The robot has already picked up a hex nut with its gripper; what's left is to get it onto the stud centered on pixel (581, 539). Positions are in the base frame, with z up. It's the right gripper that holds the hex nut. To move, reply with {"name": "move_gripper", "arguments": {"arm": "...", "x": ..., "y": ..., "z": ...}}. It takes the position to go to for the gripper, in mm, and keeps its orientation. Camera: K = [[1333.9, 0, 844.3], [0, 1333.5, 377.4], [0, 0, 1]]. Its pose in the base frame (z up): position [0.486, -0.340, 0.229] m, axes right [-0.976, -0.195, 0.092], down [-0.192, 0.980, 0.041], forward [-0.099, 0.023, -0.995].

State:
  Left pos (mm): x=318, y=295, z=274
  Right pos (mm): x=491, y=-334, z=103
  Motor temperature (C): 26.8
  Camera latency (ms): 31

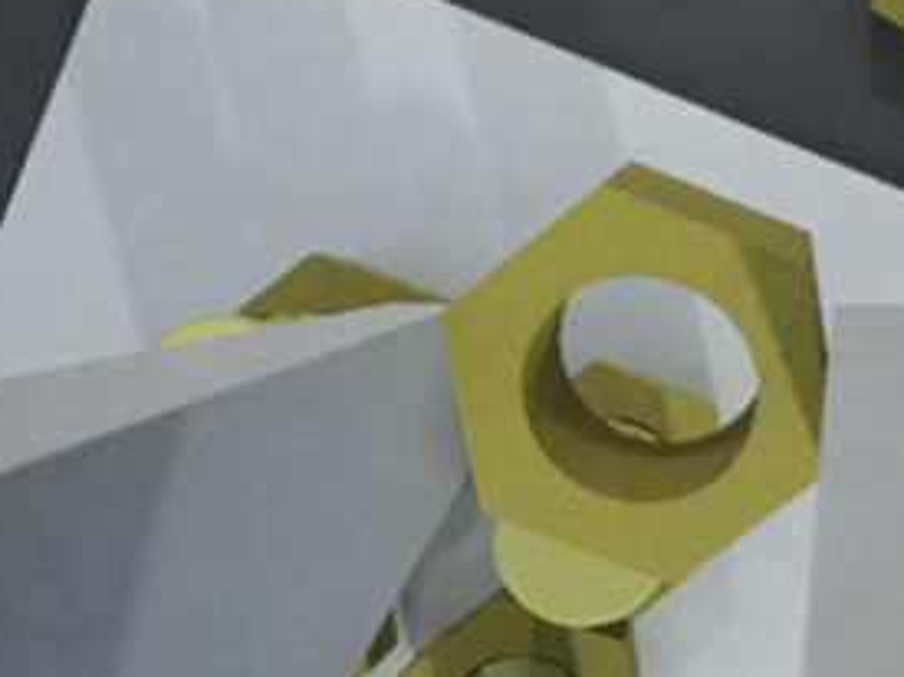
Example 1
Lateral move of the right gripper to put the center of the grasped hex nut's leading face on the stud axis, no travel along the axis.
{"name": "move_gripper", "arguments": {"arm": "right", "x": 496, "y": -311, "z": 103}}
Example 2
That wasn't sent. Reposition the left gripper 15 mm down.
{"name": "move_gripper", "arguments": {"arm": "left", "x": 318, "y": 295, "z": 259}}
